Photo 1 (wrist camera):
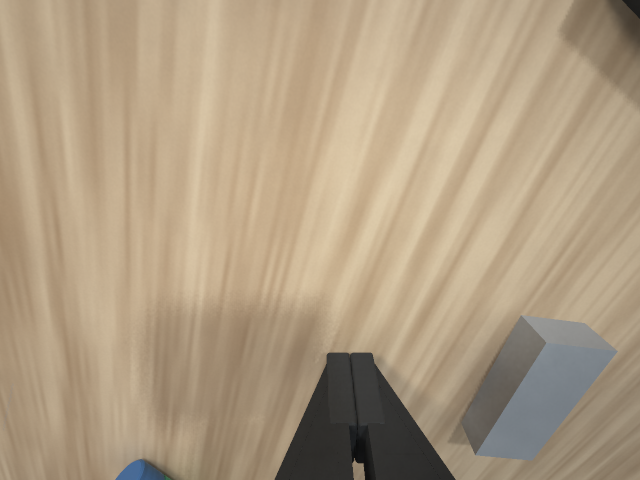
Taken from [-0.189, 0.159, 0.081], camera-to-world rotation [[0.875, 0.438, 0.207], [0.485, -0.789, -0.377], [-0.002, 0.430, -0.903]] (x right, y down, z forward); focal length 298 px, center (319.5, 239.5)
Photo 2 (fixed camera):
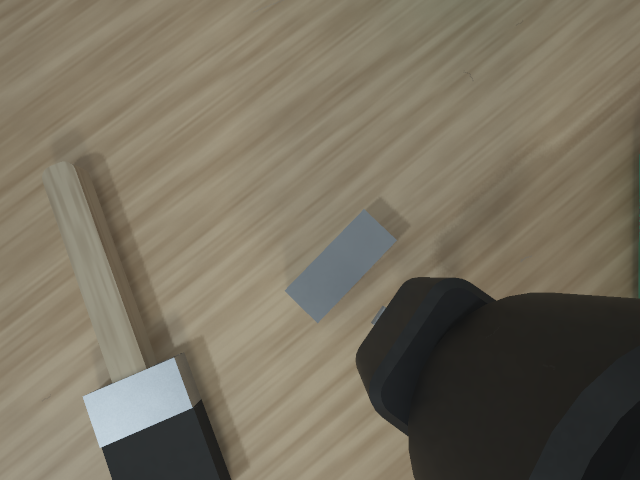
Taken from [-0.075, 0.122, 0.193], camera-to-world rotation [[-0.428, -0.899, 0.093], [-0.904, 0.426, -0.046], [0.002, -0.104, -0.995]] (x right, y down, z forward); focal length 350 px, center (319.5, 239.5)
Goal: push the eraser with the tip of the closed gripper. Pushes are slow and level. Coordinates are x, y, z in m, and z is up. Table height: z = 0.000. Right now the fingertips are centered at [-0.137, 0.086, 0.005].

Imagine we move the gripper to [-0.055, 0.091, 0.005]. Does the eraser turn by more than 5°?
Yes.

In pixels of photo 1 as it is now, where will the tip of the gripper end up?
[525, 433]

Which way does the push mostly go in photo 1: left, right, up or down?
right

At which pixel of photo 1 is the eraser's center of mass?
[526, 392]
